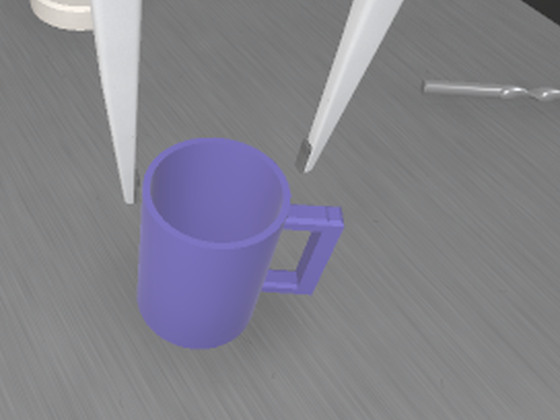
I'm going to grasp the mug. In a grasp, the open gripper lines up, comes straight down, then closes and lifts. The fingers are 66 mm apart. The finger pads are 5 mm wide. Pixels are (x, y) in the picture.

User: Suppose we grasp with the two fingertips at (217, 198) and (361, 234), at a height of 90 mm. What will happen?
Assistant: It's held firmly, and lifts cleanly.
